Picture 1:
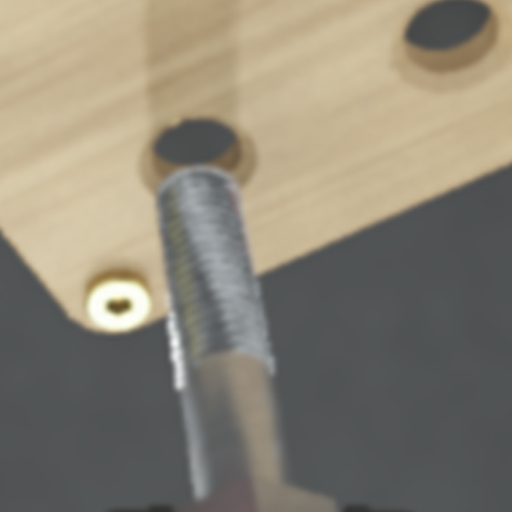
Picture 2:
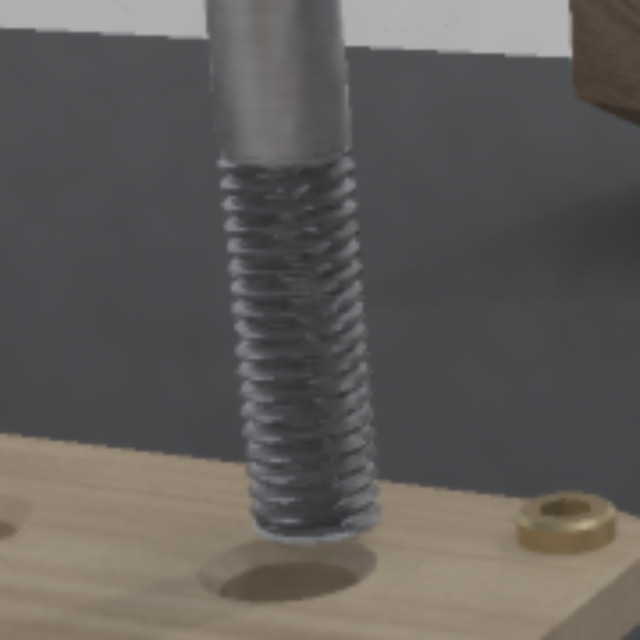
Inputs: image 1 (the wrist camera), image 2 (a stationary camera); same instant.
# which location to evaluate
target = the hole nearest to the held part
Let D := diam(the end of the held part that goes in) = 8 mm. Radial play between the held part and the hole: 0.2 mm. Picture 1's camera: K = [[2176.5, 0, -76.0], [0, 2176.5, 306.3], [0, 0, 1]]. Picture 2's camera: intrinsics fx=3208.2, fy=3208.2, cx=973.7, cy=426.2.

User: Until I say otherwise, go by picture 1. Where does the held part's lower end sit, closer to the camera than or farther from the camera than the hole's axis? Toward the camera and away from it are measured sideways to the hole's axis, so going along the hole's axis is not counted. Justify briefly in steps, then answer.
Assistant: Picture 1: tip at [197, 197], hole at [197, 162]
Picture 2: tip at [317, 525], hole at [287, 568]
Let g be the gap along the axis, d the offset away from picture 1's camera, and s the offset to the right in picture 1
s ≈ -0.6 mm
In picture 1 it looks 3.1 mm out along the axis: 0.65 g + 0.76 d = 3.1
In picture 2 it looks 2.4 mm out along the axis: 0.93 g + 0.22 d + 0.29 s = 2.4
Solving: g = 2.3 mm, d = 2.1 mm
Answer: farther
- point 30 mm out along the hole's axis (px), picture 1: [236, 398]
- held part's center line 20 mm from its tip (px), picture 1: [221, 351]
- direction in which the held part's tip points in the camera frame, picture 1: [-0.01, -0.69, 0.73]
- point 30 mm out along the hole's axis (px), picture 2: [245, 90]
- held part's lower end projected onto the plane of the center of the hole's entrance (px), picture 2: [320, 560]
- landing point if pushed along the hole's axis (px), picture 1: [194, 181]
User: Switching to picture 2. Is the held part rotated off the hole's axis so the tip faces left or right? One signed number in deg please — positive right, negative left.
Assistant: 0
